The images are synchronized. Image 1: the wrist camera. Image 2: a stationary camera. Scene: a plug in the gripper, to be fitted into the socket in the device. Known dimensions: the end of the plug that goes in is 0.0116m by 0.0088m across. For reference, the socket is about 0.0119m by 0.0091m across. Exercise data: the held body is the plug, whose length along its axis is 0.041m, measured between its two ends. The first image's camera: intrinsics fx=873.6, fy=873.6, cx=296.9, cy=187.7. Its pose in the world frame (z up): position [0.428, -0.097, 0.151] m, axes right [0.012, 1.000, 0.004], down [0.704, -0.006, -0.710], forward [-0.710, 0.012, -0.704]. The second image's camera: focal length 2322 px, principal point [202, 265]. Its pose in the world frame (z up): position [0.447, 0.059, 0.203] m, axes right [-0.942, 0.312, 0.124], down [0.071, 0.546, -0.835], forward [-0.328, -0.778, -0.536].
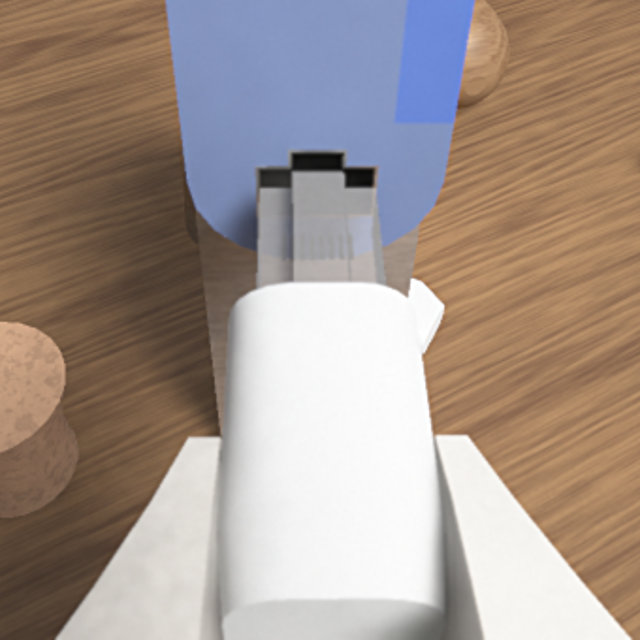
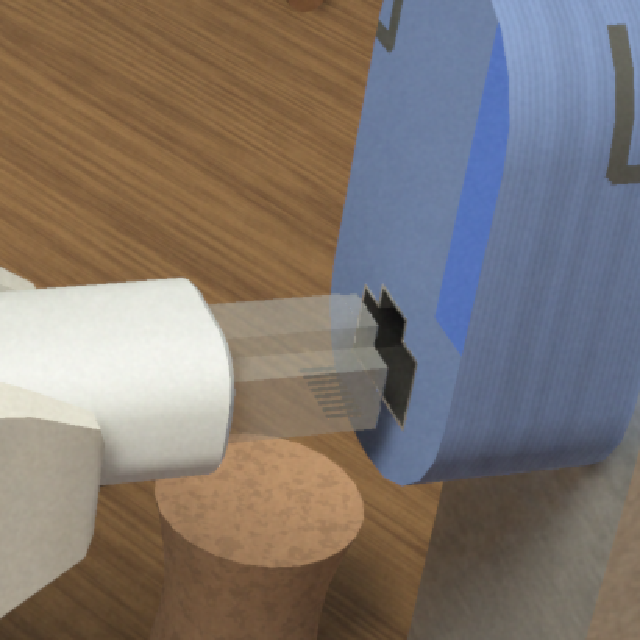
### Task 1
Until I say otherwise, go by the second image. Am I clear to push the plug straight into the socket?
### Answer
Yes. It's lined up and straight, so push it straight in.
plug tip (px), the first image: [317, 209]
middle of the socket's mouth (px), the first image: [316, 191]
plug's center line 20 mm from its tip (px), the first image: [323, 376]
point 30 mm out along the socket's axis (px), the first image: [326, 456]
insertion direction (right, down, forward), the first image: [-0.01, -0.70, 0.71]
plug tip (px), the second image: [359, 360]
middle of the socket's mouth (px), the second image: [384, 356]
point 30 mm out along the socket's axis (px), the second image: [63, 385]
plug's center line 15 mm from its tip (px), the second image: [202, 374]
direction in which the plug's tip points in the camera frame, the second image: [0.94, -0.07, 0.33]
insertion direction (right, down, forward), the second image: [0.94, -0.07, 0.33]
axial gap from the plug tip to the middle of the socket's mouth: 2.4 mm
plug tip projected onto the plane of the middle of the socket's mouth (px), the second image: [384, 357]
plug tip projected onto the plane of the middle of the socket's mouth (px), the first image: [316, 192]
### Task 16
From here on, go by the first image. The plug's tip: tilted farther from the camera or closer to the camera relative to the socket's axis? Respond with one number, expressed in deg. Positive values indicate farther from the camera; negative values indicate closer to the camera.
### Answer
0
